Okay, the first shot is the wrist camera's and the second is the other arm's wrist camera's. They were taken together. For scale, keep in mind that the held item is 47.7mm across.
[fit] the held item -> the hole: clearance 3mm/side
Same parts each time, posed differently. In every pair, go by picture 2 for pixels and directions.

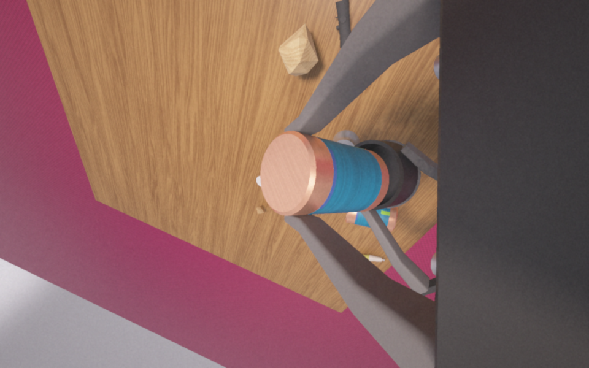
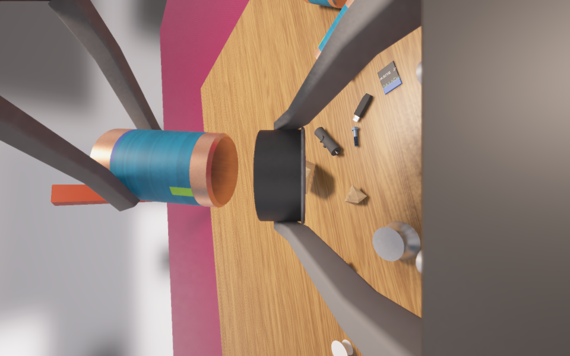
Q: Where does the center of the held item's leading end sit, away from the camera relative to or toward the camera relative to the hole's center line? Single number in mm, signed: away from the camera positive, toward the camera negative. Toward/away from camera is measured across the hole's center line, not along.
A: -6.3
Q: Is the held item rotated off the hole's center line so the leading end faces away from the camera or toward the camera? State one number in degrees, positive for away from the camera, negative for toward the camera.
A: -5
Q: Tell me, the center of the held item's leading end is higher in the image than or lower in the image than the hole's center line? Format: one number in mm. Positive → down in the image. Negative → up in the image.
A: -3.3
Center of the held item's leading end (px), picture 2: (226, 170)
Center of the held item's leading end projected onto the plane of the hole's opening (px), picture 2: (260, 170)

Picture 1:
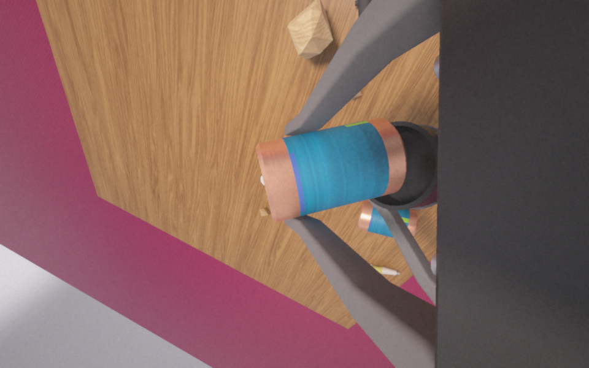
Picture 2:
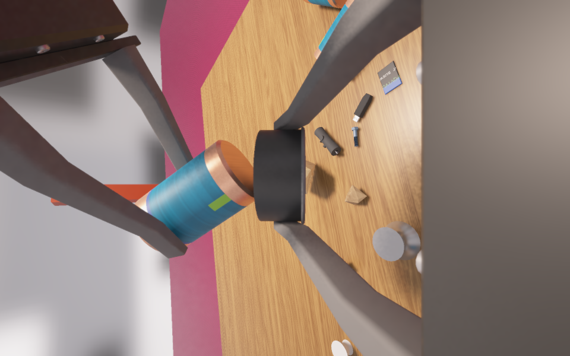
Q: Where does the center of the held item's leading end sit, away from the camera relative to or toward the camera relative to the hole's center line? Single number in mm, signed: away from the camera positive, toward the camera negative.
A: +3.4
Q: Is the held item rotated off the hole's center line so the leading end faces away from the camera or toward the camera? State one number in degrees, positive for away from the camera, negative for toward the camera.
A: -8
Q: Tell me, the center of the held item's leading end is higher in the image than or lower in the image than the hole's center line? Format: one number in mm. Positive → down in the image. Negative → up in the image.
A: -5.7
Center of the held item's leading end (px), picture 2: (242, 167)
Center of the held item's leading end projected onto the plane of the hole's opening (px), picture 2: (262, 167)

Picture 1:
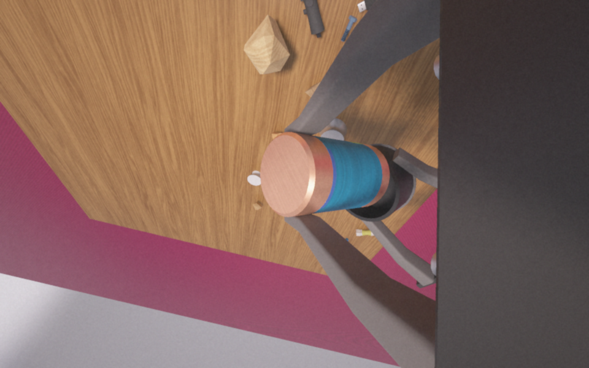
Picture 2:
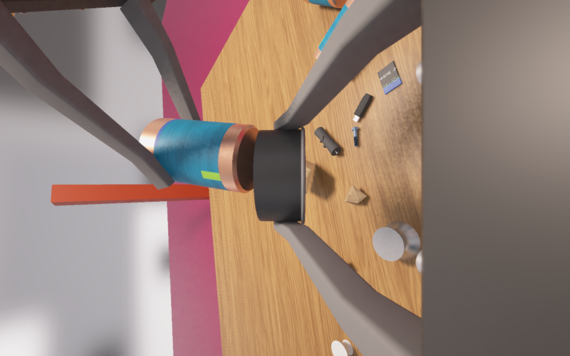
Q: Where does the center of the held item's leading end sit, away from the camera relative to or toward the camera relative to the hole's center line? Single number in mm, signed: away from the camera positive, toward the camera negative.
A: +7.1
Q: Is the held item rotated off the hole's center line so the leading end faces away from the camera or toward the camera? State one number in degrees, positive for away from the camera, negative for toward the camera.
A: -14
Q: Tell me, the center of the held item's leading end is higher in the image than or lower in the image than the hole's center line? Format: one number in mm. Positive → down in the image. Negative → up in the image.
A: -10.8
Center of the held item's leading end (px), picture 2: (252, 159)
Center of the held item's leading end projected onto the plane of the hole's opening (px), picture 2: (263, 159)

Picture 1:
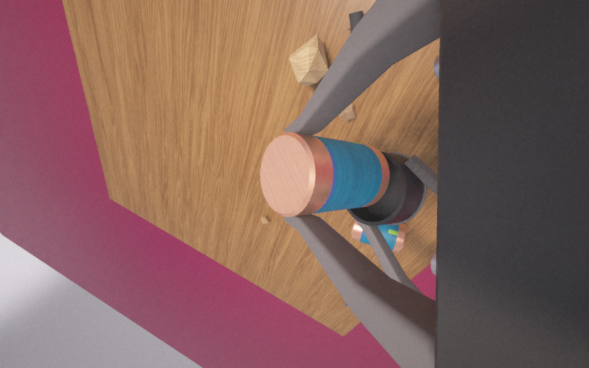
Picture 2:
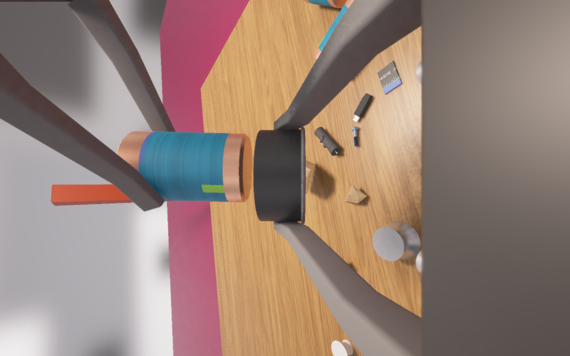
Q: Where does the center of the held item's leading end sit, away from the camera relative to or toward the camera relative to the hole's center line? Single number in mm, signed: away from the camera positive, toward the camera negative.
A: +7.9
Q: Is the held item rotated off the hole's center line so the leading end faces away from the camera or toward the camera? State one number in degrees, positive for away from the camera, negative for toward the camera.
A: +4
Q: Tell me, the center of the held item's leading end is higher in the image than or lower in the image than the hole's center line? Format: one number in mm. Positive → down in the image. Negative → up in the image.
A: -5.0
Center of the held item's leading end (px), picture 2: (248, 168)
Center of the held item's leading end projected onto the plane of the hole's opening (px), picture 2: (263, 168)
